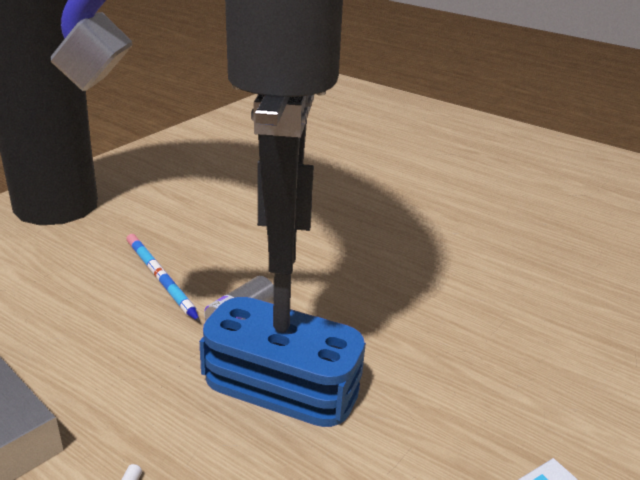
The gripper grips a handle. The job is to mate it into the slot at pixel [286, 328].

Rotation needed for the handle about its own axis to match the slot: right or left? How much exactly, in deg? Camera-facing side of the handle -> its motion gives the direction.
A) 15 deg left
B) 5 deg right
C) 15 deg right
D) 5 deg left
A
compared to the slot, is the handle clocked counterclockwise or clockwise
counterclockwise
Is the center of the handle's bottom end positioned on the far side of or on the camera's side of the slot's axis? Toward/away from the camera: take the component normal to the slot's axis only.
Camera's side
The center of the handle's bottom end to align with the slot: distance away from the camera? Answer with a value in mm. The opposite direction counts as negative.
5.0
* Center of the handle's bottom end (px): [281, 330]
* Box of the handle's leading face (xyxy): [276, 328, 286, 332]
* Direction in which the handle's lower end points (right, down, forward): [-0.05, 0.85, 0.52]
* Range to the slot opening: 41.8 cm
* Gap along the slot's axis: 1.8 mm
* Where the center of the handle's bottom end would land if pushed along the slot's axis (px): [281, 333]
